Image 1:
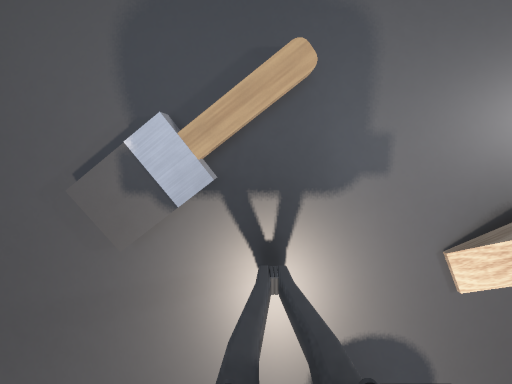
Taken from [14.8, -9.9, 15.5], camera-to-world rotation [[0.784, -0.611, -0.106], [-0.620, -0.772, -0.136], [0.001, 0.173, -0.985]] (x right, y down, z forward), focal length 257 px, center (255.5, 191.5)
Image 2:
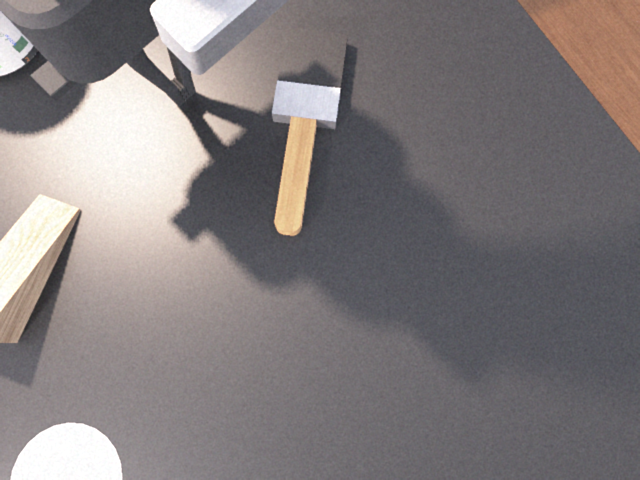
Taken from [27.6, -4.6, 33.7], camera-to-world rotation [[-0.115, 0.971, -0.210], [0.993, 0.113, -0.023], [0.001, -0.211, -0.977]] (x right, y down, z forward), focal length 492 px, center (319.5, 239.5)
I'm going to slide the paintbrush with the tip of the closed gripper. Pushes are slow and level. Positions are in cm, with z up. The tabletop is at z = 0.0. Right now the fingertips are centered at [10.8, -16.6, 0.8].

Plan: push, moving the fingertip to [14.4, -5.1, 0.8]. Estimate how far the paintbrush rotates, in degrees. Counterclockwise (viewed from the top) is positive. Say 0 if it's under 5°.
30

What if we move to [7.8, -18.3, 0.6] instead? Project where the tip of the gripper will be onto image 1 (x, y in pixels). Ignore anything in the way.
[250, 319]

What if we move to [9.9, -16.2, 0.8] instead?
[255, 277]

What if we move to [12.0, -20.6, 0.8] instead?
[325, 309]

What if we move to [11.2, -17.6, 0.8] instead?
[286, 281]
